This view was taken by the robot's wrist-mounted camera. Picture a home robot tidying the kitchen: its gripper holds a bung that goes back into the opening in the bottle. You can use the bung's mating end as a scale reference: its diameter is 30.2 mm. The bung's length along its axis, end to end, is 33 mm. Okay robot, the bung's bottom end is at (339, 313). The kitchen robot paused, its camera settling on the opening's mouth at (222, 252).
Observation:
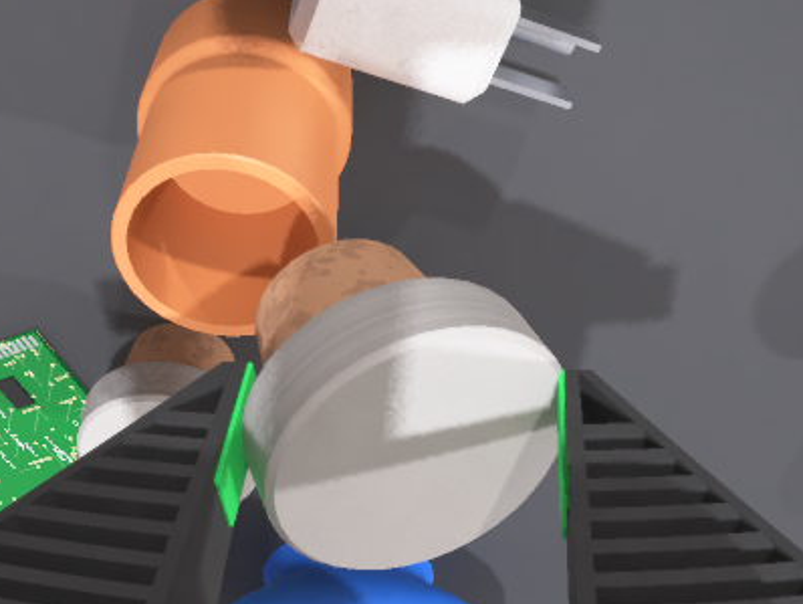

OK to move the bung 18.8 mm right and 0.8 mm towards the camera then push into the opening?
Not yet. That move goes the wrong way. Swing the bung's back end 19 degrees left and 5 degrees away from the camera, pivoting on its leading end. Shift the bung 18.8 mm left and 0.8 mm towards the camera. Then push it straight in.
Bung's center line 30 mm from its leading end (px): (417, 446)
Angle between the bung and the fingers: 27 degrees
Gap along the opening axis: 11.1 mm
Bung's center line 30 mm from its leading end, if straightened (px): (341, 464)
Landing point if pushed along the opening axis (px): (340, 267)
